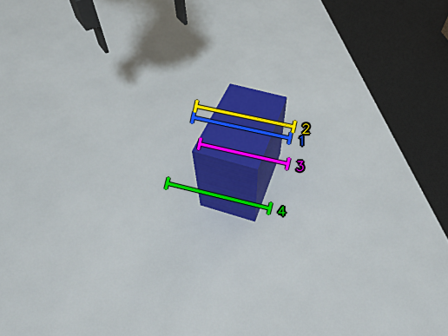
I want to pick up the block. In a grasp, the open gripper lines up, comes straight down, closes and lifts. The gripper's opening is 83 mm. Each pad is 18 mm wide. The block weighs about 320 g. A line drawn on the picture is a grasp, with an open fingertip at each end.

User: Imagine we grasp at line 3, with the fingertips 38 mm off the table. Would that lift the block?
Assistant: Yes
